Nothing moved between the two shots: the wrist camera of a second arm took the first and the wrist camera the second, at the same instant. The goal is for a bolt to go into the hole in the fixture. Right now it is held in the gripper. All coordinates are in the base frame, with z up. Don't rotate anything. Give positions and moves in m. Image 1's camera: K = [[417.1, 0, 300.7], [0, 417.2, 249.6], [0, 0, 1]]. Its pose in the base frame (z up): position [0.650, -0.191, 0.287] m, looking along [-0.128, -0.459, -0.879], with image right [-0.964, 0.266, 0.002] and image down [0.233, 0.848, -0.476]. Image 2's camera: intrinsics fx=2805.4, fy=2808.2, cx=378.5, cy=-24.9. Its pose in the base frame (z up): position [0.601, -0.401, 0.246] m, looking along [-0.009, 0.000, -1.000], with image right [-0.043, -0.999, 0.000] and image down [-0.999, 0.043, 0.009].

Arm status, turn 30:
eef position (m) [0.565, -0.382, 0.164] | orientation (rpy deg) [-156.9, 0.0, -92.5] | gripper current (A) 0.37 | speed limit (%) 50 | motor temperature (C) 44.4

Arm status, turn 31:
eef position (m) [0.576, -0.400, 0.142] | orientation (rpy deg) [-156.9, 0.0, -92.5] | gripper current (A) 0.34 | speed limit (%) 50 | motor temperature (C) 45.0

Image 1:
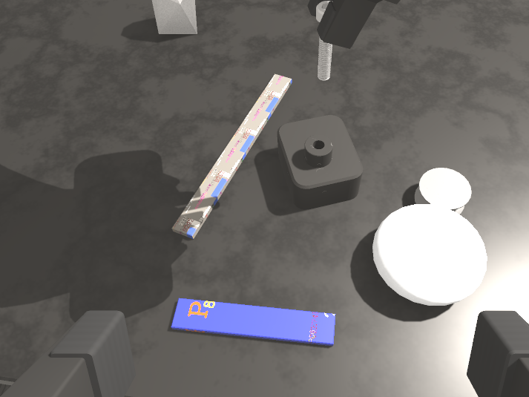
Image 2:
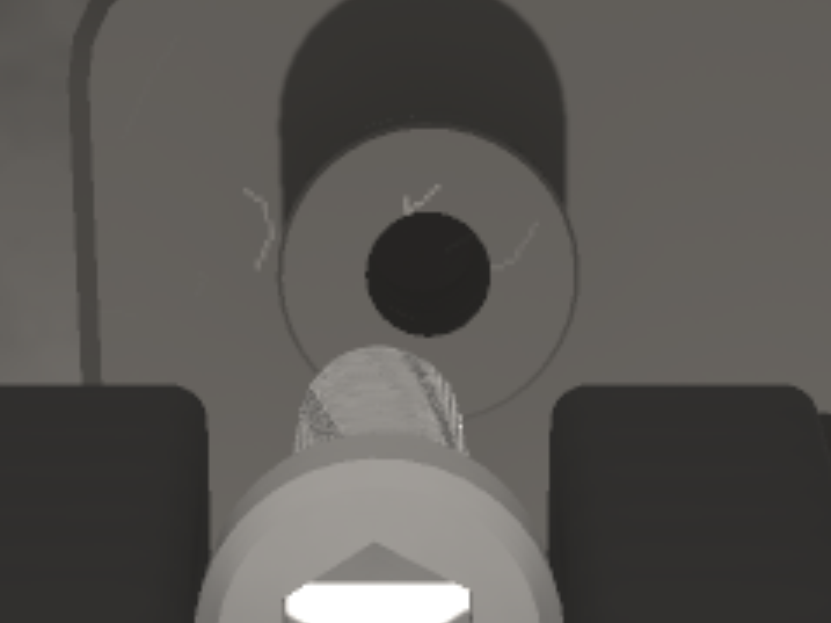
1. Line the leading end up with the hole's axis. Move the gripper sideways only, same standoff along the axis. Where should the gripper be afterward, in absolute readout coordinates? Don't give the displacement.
[0.576, -0.404, 0.142]

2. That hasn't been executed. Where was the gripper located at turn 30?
[0.565, -0.382, 0.164]

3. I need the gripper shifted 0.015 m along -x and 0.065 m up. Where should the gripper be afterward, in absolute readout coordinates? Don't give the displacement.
[0.561, -0.400, 0.207]
